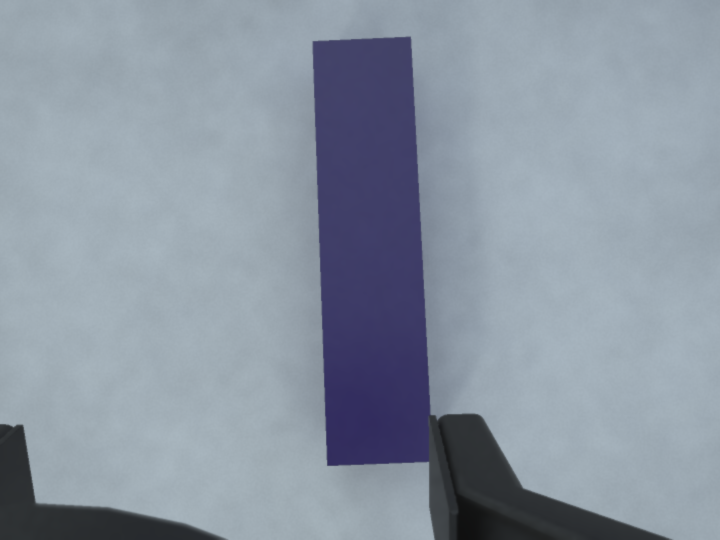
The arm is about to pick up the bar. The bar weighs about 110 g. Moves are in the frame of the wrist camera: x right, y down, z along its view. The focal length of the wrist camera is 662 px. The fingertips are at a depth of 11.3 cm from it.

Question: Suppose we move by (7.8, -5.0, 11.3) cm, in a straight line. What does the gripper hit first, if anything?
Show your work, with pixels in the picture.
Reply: Path of the gripper's tip: (229, 465) to (523, 221)
Height above the table: 11.9 cm to 1.1 cm
After 12.2 cm, a finger hits the bar at (379, 272).
Answer: The bar
